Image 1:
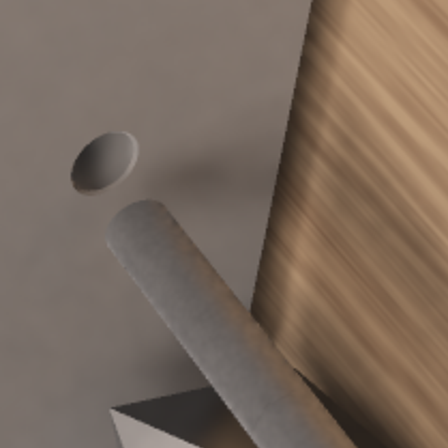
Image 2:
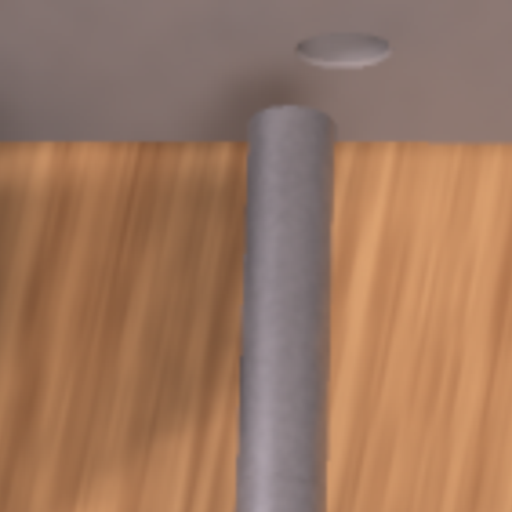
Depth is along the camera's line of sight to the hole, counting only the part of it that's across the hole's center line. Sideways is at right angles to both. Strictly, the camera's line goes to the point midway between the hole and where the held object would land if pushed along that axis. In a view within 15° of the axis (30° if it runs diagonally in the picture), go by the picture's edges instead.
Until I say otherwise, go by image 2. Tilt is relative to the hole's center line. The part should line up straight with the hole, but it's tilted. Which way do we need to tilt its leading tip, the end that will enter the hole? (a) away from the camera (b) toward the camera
b
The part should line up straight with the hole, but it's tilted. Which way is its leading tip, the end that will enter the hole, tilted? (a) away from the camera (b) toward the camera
a
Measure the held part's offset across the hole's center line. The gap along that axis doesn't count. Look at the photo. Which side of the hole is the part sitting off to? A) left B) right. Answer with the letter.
A
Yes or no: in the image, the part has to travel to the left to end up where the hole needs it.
No
